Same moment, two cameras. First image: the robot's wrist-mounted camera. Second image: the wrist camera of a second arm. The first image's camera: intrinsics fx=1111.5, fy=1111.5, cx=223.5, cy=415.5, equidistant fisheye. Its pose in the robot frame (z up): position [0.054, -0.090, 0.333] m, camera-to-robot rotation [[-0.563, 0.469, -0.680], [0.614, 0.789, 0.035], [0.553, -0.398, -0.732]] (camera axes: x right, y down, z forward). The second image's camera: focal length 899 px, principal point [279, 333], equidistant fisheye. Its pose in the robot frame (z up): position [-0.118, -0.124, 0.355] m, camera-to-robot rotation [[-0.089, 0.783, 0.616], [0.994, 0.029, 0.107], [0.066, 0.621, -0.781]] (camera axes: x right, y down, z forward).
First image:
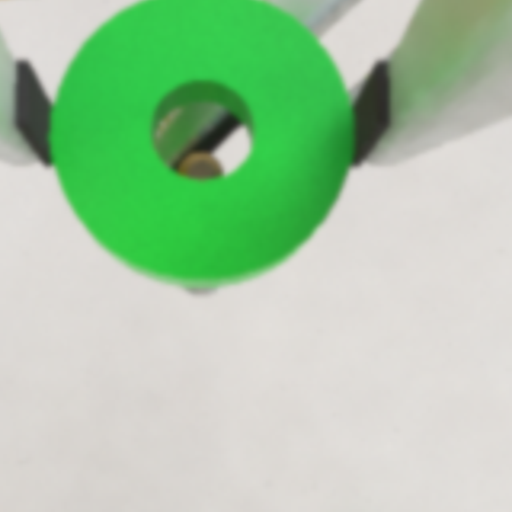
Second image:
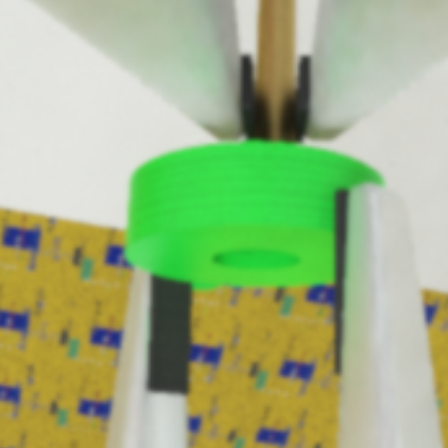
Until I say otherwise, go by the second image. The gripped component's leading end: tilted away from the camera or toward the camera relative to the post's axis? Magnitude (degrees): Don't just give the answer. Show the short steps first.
If it were straight, the gripped component would be seen about 72° from end-on
It's seen about 72° from end-on
Its rear end leans 72 - 72 = 0°
So: 0°
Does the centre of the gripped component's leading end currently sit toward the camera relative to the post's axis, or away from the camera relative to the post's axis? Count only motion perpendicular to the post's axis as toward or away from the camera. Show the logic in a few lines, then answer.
Leading end at [257, 186], post at [273, 190]
Gap along the axis ≈ 0.2 mm
Pushed straight on, it lands at [257, 184]
Its miss has a component of 5.0 px toward the camera
Scale that way ≈ 2.13 px/mm
Offset = 5.0 / 2.13 = 2.3 mm
So: Toward
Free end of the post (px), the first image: [201, 173]
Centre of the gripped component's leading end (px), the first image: [202, 148]
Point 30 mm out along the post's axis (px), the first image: [201, 119]
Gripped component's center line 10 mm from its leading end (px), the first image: [202, 130]
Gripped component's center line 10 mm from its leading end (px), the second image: [256, 254]
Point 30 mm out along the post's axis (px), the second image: [271, 397]
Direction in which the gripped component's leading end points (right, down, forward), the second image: [0.01, -0.99, 0.15]
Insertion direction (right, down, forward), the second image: [0.01, -0.99, 0.15]
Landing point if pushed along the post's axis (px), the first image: [202, 148]
